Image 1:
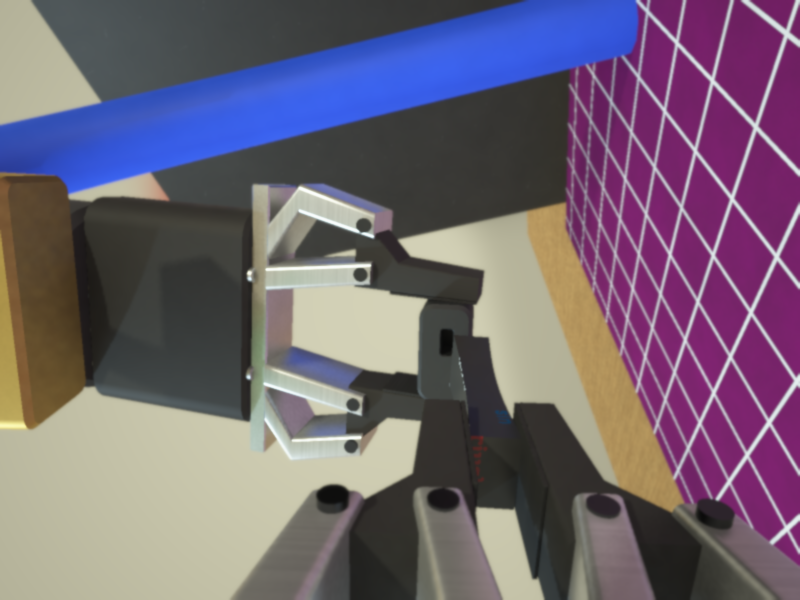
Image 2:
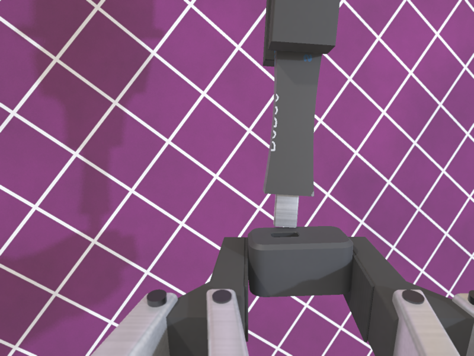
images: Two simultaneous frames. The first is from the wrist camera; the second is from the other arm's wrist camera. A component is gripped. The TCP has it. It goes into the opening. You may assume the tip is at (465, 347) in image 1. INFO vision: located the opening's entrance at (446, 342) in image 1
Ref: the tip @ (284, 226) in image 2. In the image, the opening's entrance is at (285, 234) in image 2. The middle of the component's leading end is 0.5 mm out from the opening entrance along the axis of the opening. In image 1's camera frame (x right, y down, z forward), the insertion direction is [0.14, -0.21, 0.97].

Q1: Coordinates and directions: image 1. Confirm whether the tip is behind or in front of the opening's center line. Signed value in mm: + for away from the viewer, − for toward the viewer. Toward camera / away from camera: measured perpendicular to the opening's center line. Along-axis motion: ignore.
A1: 0.0
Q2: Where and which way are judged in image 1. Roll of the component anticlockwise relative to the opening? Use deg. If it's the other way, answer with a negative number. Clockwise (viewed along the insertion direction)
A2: -3
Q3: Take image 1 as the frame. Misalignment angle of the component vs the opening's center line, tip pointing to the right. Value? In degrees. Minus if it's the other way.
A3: -7
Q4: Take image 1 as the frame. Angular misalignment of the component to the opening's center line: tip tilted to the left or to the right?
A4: left
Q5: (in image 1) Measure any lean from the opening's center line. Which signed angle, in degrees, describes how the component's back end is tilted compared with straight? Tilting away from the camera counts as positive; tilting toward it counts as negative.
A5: +4°
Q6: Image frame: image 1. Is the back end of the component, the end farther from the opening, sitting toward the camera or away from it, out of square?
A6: Away from it
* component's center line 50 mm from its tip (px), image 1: (484, 433)
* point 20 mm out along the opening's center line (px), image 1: (441, 363)
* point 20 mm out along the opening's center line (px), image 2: (285, 171)
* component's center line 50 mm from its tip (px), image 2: (296, 70)
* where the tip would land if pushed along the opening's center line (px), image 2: (284, 227)
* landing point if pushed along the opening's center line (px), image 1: (466, 346)
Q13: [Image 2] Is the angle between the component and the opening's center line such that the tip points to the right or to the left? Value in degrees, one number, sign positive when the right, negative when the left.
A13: -3
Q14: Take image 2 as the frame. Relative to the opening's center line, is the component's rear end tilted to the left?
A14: no
